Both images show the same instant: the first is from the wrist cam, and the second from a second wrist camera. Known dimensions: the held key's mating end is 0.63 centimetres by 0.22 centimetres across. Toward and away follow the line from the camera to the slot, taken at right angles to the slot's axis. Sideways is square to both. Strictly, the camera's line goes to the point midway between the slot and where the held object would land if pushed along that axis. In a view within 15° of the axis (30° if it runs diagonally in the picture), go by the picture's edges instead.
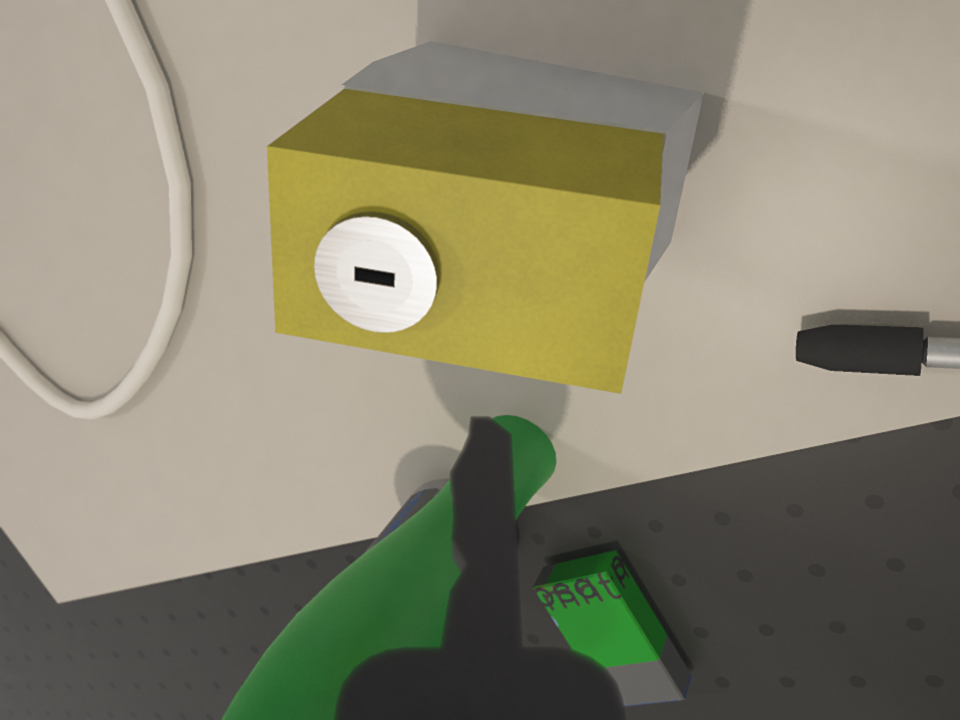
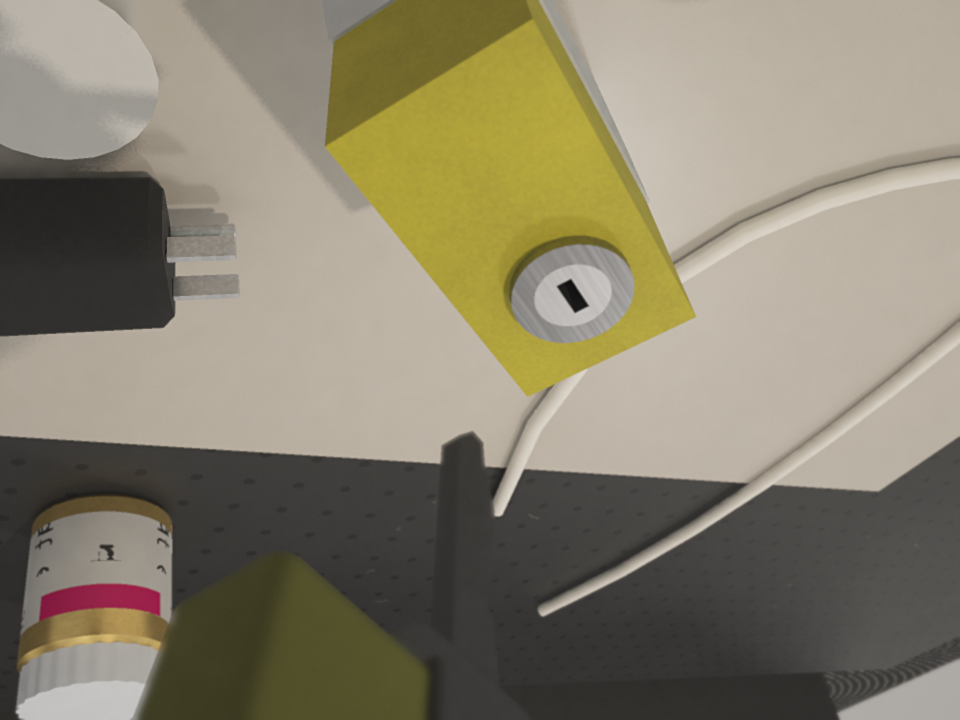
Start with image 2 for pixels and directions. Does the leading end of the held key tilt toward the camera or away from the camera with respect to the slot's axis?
Away
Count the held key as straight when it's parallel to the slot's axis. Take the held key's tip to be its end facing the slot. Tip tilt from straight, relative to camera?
11° away from the camera.
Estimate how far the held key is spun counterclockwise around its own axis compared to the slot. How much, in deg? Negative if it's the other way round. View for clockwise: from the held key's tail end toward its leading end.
5
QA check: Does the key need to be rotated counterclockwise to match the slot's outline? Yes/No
No
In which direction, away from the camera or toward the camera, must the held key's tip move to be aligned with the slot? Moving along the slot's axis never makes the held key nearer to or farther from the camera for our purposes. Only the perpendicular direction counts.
Away
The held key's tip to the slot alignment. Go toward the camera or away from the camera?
Away
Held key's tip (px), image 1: (479, 425)
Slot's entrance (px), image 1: (374, 276)
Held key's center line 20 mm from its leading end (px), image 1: (479, 568)
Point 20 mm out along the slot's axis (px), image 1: (331, 339)
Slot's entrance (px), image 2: (572, 296)
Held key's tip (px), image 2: (469, 441)
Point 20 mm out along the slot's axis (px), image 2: (597, 383)
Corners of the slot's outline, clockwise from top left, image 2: (555, 285), (571, 278), (589, 306), (574, 313)
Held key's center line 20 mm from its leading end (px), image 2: (466, 587)
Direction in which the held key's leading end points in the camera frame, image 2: [0.00, -0.54, 0.84]
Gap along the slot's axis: 45 mm
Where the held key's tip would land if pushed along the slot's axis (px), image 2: (443, 209)
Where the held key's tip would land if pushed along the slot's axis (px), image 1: (538, 251)
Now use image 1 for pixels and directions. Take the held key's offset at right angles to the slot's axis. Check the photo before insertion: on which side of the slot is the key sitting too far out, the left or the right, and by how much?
The right, 20 mm
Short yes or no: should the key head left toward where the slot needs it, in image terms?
Yes
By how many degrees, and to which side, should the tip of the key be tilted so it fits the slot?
11° to the right
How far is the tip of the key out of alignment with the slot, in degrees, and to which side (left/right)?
11 degrees, left
